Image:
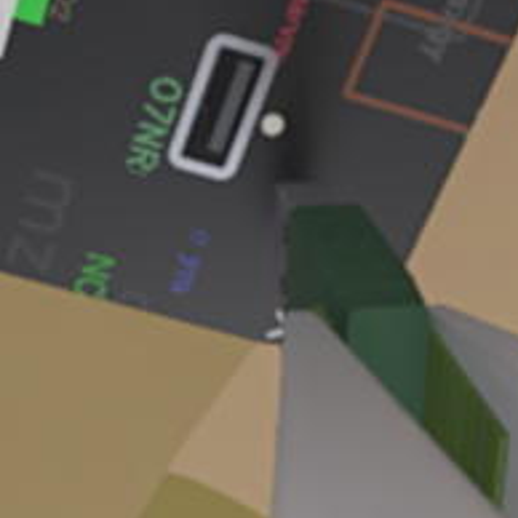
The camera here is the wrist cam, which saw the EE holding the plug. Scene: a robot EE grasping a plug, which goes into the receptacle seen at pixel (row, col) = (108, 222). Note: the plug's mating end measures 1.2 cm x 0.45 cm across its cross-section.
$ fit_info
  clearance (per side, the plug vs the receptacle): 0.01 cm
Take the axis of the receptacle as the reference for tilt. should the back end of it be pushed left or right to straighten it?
left
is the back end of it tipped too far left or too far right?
right
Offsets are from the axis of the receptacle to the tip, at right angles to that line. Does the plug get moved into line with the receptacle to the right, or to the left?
left
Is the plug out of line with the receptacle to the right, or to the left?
right
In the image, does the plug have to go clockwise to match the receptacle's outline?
Yes.
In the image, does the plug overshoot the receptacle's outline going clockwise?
No.
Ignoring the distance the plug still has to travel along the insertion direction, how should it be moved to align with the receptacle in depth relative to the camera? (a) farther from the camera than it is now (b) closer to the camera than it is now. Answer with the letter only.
b
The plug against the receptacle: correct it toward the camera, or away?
toward the camera
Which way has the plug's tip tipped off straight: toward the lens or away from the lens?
Away from the lens, by 9°.
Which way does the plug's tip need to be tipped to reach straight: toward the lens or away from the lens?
Toward the lens, by 9°.
